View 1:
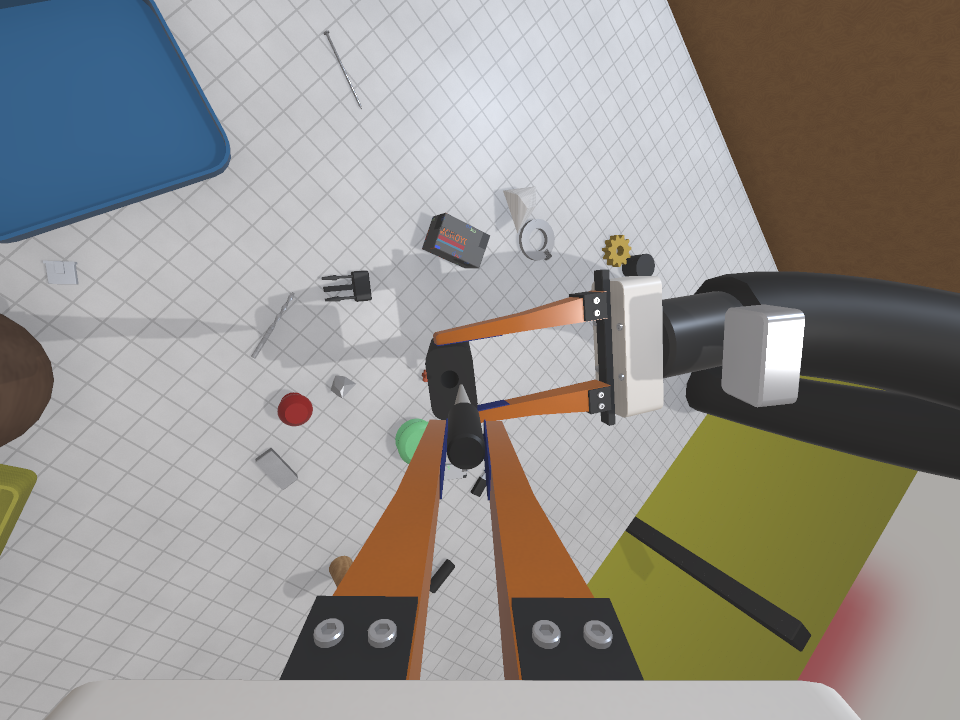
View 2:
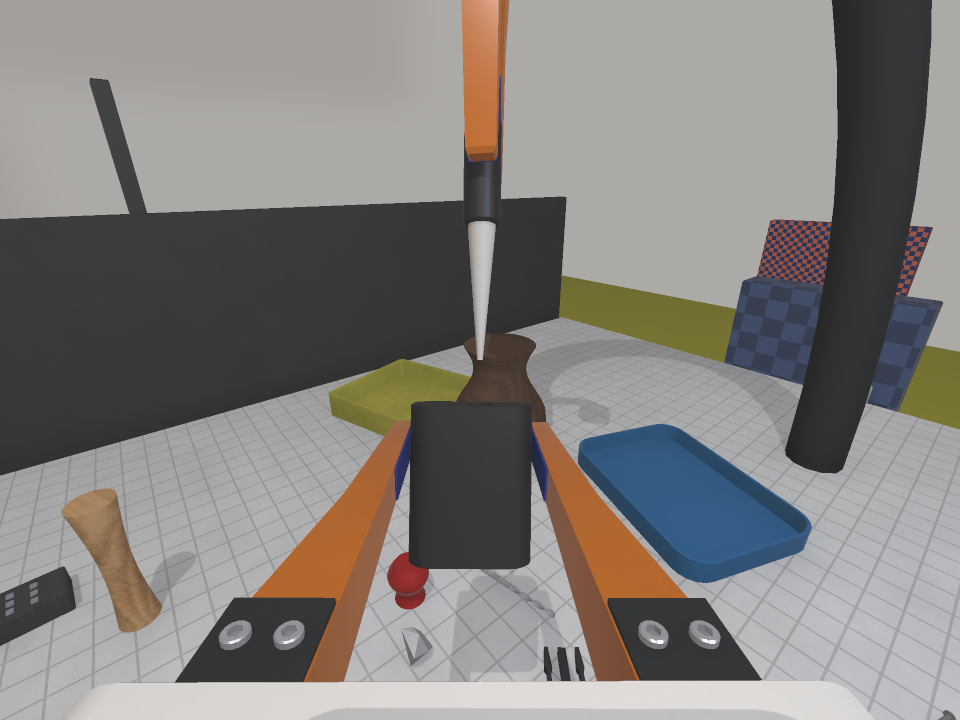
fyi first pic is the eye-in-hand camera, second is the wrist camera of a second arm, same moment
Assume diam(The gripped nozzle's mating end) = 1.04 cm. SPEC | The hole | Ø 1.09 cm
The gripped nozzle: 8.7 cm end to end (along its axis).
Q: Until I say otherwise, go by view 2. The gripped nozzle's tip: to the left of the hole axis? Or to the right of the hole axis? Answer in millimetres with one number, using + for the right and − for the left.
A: 0
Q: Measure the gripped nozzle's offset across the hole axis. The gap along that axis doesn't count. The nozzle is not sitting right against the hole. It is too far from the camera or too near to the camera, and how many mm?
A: Too near to the camera, by 7 mm.
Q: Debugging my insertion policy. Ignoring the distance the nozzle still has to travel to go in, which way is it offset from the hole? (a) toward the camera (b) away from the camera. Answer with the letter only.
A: a
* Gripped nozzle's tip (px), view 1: [461, 386]
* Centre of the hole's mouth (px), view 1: [449, 379]
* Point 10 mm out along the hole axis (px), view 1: [449, 383]
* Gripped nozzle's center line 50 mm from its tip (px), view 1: [463, 417]
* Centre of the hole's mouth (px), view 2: [479, 403]
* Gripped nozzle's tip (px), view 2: [479, 360]
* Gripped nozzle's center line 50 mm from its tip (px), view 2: [481, 224]
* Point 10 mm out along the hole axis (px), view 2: [480, 377]
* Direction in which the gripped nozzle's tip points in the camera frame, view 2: [-0.01, 1.00, -0.02]
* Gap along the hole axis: 17 mm
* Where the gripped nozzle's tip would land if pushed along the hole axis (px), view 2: [479, 405]
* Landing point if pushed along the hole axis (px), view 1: [460, 378]
